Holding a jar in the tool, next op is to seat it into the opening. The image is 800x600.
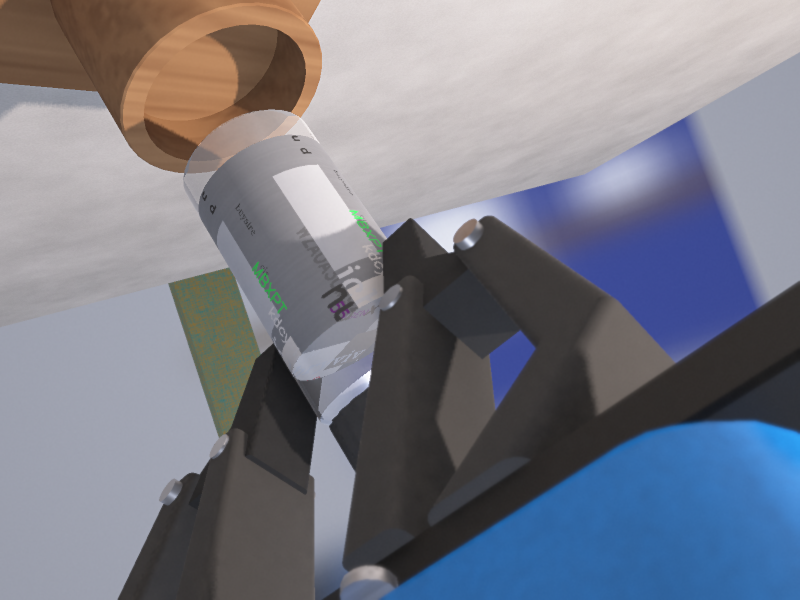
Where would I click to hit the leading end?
(246,157)
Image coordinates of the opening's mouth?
(230,99)
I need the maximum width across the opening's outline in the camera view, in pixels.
174
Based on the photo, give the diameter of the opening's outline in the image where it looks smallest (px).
119
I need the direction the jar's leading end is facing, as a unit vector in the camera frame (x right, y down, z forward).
[-0.54, -0.79, 0.30]
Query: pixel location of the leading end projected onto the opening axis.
(260,145)
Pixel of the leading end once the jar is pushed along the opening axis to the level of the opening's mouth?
(216,111)
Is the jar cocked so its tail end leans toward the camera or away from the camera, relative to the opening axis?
toward
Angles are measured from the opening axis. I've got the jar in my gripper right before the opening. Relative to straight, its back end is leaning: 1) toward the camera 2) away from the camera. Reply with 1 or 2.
1
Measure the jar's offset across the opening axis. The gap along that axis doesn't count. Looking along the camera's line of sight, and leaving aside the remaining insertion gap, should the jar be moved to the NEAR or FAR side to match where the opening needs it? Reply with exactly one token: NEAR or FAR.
NEAR
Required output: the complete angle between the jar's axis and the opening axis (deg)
2
